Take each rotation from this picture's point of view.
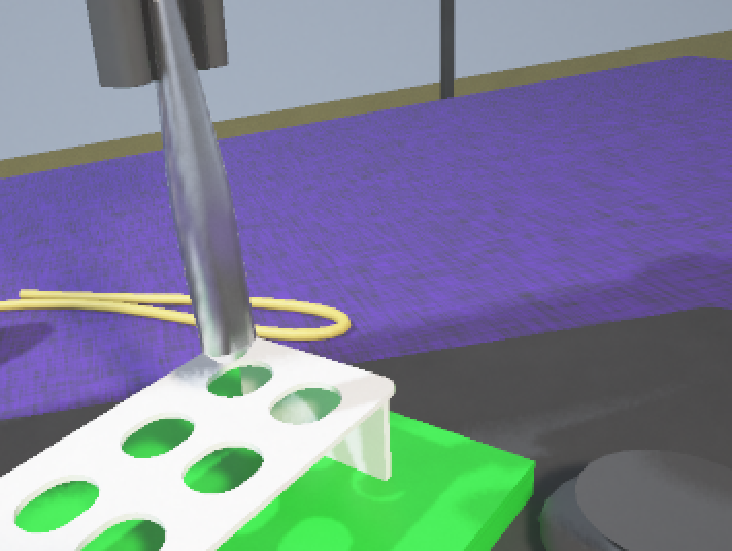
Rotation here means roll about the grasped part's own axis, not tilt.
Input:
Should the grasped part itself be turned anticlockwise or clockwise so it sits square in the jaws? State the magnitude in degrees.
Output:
anticlockwise, 1.6°
